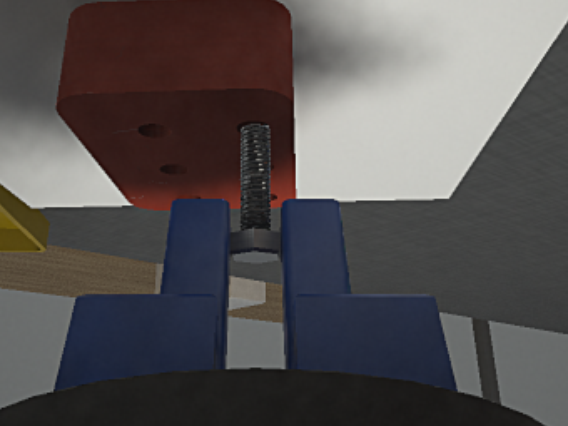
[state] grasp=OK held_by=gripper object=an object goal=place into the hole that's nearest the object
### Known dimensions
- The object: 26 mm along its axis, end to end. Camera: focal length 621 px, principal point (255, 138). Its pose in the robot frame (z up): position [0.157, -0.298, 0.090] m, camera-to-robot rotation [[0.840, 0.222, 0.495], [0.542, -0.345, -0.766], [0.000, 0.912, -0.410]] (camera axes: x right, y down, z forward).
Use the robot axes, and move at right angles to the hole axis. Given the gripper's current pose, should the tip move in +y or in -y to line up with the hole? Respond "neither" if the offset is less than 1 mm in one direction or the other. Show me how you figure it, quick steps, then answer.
Move right ≈ -0.5 mm, along [0.84, 0.54, 0.00]
Move away from the camera ≈ 4.0 mm, along [0.54, -0.84, 0.00]
y: -0.5 × 0.54 + 4.0 × -0.84 = -3.6 mm
Final answer: -y
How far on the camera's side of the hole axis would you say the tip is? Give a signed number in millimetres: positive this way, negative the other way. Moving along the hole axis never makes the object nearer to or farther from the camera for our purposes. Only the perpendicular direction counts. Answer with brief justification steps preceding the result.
Tip at (255, 129), hole at (253, 128)
Gap along the axis ≈ 2.1 mm
Pushed straight in, it lands at (255, 119)
Its miss has a component of 8.4 px toward the camera
Scale that way ≈ 2.1 px/mm
Offset = 8.4 / 2.1 = 4.0 mm
Final answer: +4.0
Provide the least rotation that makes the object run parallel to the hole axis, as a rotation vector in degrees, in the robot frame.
[0, 0, 0]
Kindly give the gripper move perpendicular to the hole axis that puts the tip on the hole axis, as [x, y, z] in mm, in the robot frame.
[1.8, -3.6, 0.0]
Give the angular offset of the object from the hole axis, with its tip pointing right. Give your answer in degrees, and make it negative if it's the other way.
0
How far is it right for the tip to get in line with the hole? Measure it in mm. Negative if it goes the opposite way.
-0.5
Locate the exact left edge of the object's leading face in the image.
(241, 129)
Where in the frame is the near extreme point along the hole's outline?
(253, 120)
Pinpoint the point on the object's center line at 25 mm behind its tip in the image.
(255, 252)
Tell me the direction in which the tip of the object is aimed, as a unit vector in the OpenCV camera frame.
[0.00, -0.91, 0.41]
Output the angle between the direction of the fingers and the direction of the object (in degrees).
23°
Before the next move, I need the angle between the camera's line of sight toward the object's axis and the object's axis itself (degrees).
65°
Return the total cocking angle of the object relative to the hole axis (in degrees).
0°
